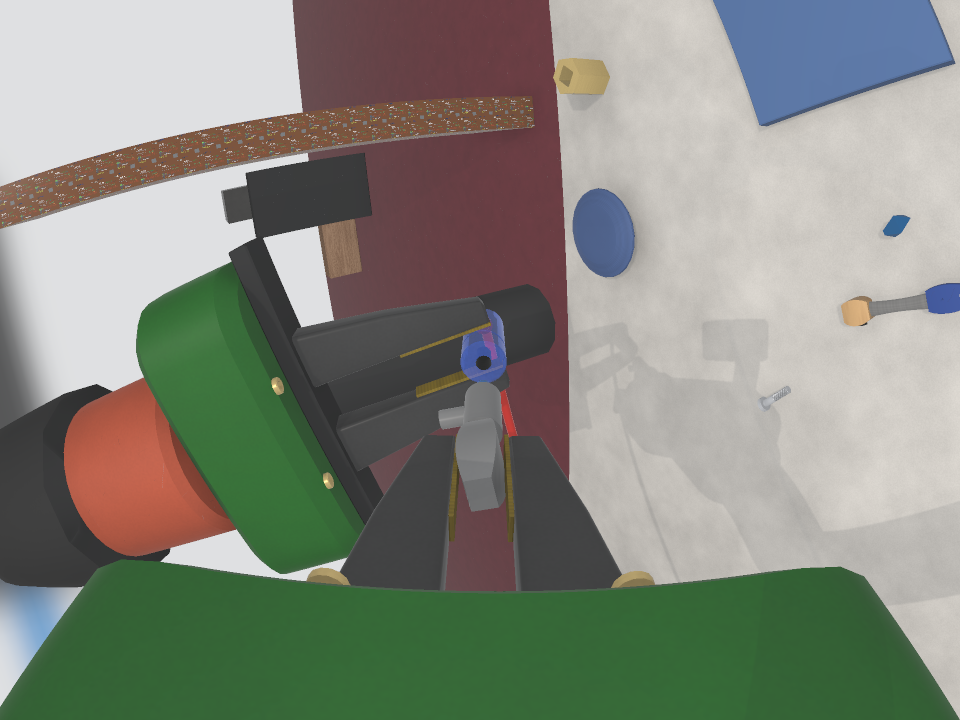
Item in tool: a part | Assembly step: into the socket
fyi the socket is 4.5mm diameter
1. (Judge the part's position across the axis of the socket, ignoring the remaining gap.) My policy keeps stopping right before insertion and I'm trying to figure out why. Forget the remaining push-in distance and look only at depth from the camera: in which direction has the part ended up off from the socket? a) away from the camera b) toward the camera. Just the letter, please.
a
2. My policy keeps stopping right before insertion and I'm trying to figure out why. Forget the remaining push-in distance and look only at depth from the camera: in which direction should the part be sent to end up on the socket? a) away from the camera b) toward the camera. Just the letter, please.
b
